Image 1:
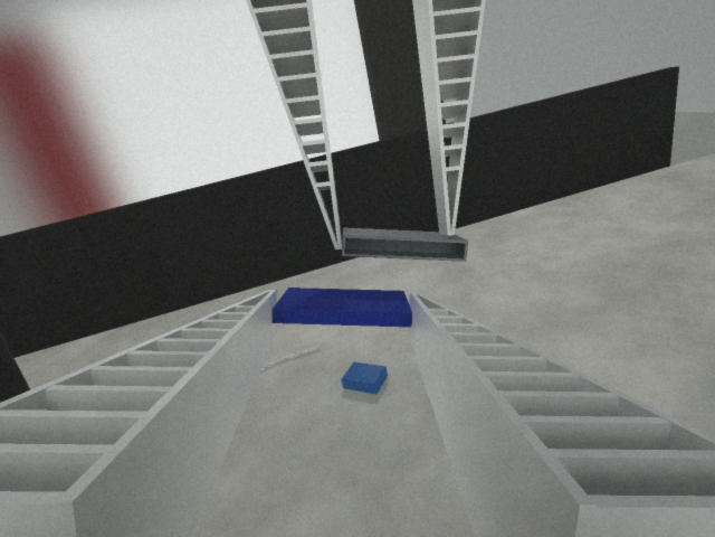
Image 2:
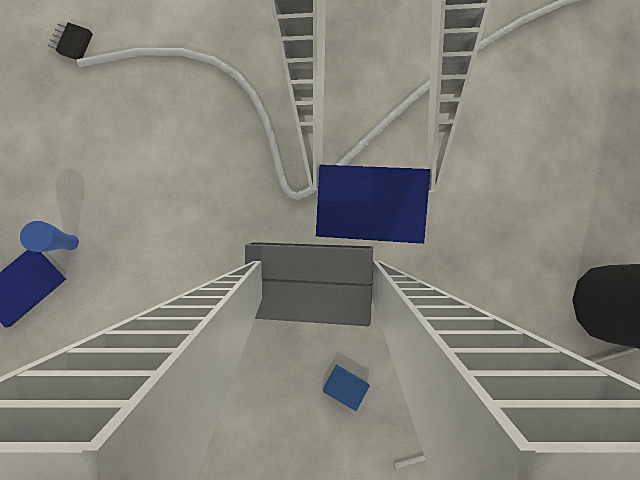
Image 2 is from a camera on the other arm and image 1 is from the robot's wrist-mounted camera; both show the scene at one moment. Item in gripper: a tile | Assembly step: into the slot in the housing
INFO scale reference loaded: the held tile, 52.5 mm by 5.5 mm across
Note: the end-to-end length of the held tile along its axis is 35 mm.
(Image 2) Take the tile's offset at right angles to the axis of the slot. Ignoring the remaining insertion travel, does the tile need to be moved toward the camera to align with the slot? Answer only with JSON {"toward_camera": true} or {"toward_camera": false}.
{"toward_camera": true}
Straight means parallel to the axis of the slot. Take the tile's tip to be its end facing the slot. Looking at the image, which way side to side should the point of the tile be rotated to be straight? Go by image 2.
Right
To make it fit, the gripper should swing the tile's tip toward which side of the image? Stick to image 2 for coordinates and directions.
Right
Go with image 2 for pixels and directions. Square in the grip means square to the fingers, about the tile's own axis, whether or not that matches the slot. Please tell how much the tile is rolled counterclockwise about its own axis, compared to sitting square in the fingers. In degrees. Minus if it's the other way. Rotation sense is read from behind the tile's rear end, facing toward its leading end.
0.0
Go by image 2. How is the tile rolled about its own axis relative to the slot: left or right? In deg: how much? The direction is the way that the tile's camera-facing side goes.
1.3° right
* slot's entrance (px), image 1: (405, 248)
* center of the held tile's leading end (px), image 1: (346, 294)
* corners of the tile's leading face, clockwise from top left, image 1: (288, 287), (403, 290), (403, 302), (288, 299)
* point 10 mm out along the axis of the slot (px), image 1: (408, 251)
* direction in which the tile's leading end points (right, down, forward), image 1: [0.02, -0.19, 0.98]
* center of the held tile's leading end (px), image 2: (368, 239)
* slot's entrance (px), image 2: (309, 245)
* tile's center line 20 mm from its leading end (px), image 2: (371, 198)
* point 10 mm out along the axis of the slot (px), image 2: (309, 222)
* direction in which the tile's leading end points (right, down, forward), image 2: [-0.05, 0.99, 0.11]
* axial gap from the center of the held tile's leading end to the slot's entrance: 1.2 mm
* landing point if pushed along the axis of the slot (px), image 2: (368, 241)
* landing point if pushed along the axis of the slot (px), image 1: (346, 294)
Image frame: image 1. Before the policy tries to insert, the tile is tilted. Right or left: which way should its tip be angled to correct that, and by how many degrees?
Left, 2.2 degrees
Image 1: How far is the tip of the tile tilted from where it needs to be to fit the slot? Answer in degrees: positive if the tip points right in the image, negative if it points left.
+2.2°
